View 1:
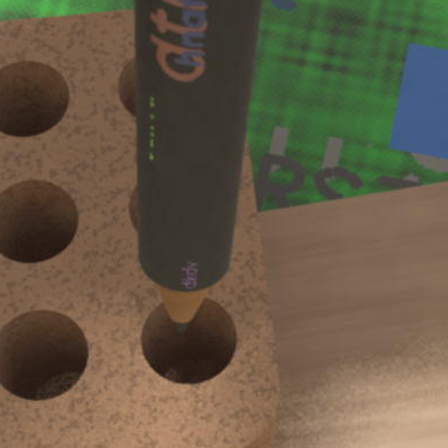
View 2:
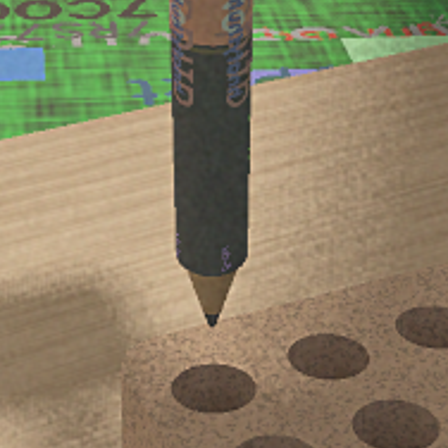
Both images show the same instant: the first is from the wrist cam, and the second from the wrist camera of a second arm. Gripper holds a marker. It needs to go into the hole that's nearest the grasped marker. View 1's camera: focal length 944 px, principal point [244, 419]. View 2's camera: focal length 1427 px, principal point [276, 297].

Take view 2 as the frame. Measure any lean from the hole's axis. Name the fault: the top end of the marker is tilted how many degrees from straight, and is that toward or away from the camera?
12.7 degrees toward the camera
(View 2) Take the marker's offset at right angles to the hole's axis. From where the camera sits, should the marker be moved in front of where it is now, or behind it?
in front
